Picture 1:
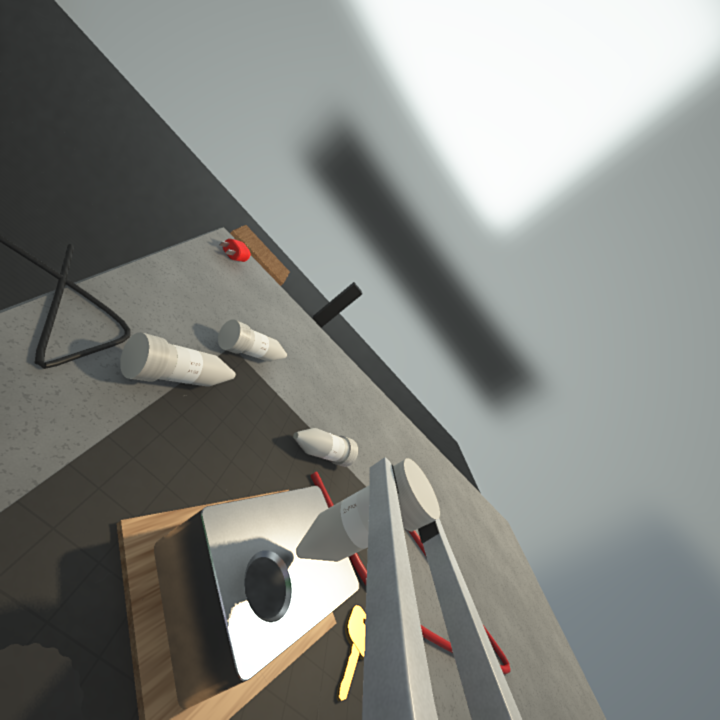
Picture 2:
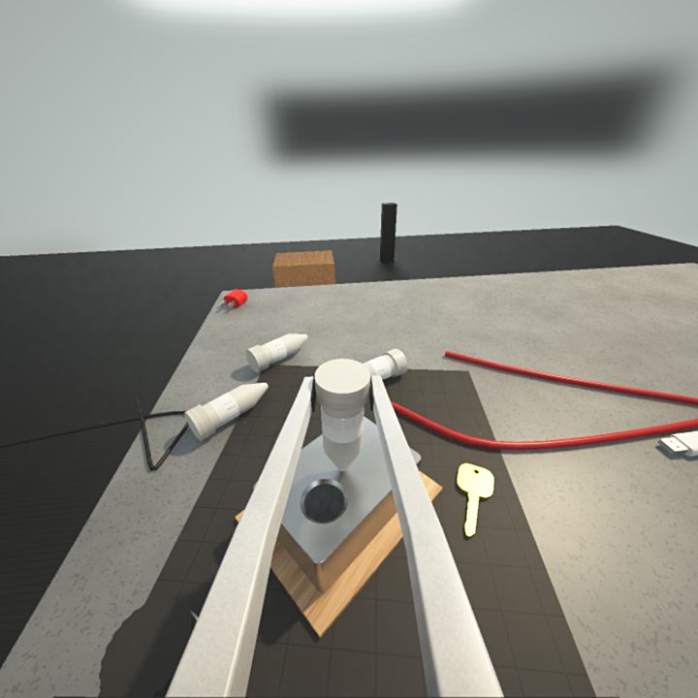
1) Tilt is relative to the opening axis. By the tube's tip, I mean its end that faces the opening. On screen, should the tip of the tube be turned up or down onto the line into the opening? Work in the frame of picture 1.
down

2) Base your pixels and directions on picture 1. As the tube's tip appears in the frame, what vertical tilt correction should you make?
Tip tilted down

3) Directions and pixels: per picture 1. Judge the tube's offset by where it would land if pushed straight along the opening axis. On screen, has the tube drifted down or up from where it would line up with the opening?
Up

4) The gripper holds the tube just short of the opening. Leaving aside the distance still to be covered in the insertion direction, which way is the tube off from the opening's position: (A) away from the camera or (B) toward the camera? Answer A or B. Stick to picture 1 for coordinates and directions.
A

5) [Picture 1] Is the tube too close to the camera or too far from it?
Too far
